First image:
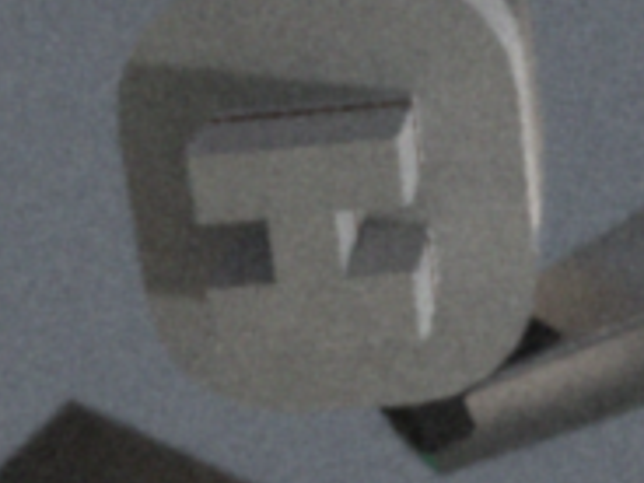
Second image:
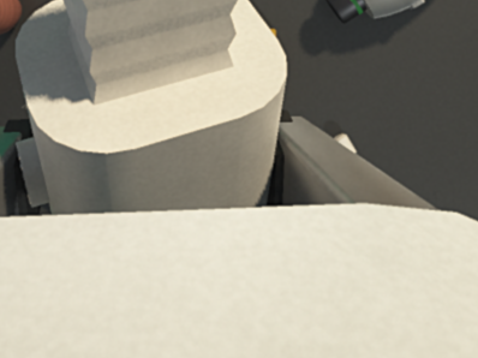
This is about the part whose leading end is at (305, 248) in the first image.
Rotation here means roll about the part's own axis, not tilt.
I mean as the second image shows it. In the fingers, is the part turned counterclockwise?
Yes
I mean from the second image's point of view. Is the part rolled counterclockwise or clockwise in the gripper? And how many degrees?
Counterclockwise, 17°
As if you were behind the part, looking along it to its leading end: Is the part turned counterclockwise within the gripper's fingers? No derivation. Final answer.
Yes
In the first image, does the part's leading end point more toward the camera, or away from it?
Toward
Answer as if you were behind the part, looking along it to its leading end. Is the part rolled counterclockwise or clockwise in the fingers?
Counterclockwise
